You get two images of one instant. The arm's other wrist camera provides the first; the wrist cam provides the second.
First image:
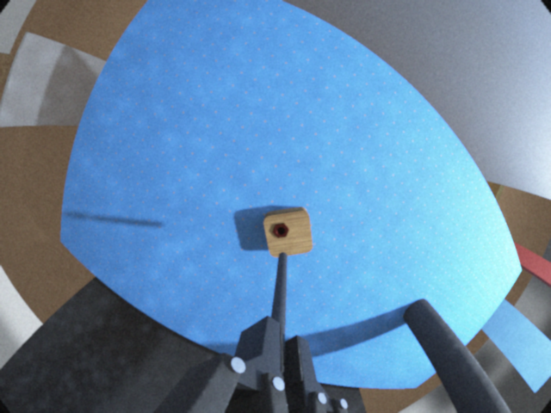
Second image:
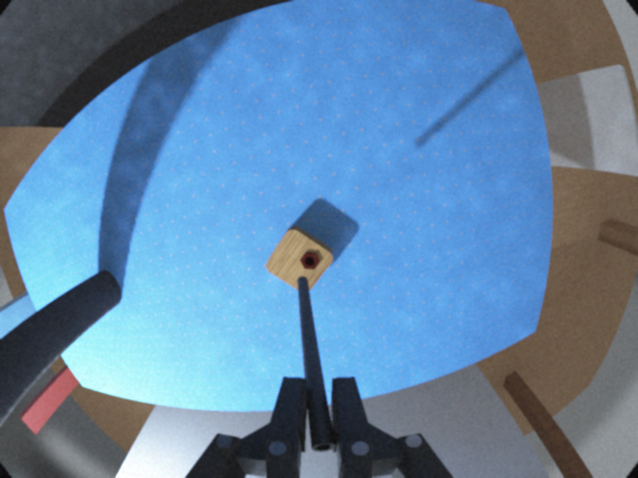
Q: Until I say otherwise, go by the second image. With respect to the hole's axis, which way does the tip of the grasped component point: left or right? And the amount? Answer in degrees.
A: Left, 6°
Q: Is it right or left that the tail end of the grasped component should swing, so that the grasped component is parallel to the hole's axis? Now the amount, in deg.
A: Left, 6°
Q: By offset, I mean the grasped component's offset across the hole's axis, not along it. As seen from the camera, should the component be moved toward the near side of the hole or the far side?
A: far
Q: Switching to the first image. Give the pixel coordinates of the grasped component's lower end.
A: x=282, y=256
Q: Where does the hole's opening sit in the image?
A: x=280, y=231
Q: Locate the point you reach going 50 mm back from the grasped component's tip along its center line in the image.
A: x=280, y=286
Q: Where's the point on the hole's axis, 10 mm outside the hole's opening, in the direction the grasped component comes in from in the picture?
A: x=281, y=234
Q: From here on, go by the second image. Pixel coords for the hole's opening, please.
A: x=309, y=261
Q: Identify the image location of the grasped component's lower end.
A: x=302, y=280
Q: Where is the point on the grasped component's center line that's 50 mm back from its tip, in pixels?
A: x=307, y=321
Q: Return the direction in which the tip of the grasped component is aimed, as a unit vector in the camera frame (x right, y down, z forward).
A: [-0.11, -0.28, 0.95]
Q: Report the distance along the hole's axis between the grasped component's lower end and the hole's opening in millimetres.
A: Can't tell exactly at this size: about 29 to 52 mm. A closer look would help.
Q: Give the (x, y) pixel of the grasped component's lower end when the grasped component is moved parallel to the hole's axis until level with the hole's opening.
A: x=305, y=258
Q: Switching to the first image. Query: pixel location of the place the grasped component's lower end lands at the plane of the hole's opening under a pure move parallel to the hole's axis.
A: x=281, y=235
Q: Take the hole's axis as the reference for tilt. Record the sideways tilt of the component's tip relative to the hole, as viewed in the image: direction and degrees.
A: Right, 3°
